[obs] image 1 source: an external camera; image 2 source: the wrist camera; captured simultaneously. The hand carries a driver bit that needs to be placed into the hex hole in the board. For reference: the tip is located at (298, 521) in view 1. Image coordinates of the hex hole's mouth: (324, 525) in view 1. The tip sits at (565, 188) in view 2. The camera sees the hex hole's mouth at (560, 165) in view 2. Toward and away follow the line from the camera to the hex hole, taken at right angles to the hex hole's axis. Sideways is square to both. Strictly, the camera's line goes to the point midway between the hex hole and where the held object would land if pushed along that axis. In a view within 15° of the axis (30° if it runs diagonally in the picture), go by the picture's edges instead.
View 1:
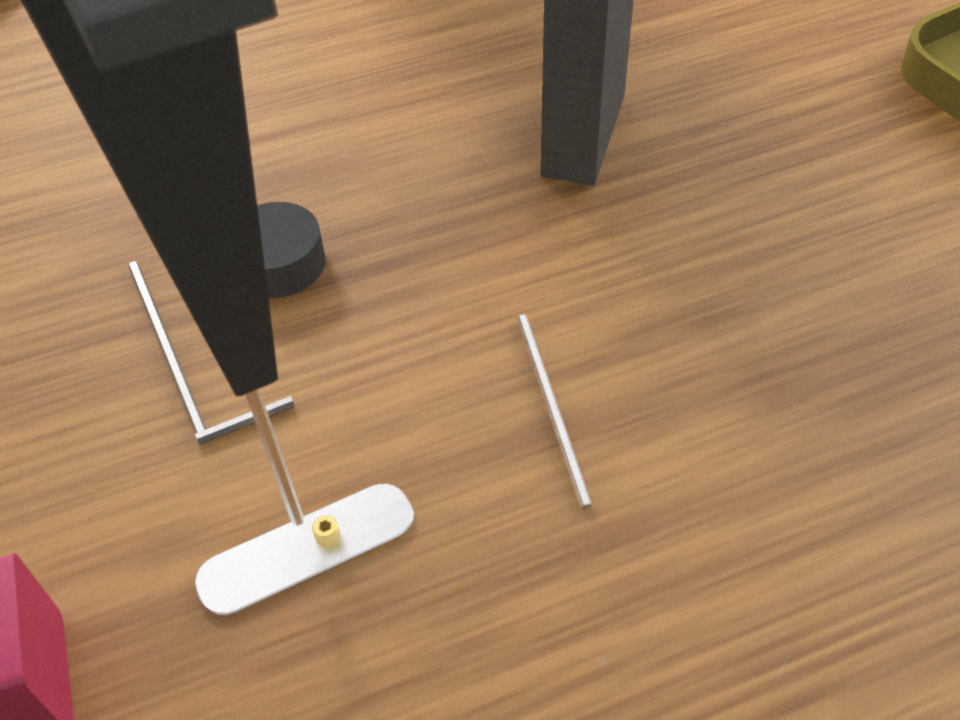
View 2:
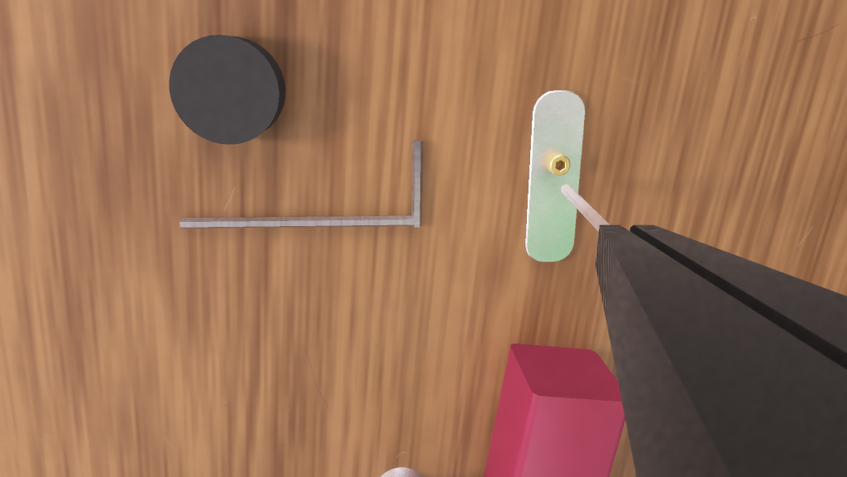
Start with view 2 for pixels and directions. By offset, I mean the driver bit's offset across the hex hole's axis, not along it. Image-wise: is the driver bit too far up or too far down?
Too far down
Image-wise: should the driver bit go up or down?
Up
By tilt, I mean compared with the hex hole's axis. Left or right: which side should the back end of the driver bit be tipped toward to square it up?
Right
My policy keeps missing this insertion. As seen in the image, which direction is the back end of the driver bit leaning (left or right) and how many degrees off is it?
Left, 5 degrees
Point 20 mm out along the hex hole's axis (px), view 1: (313, 485)
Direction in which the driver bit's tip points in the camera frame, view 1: [0.08, 0.69, 0.72]
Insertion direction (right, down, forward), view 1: [0.03, 0.63, 0.78]
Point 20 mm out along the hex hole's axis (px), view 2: (581, 178)
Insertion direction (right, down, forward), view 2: [-0.09, -0.31, 0.95]
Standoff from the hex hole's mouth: 7 mm
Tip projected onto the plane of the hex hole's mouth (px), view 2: (558, 183)
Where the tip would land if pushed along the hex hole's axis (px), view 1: (302, 535)
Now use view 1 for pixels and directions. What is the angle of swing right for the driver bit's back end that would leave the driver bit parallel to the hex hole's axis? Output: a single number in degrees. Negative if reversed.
1
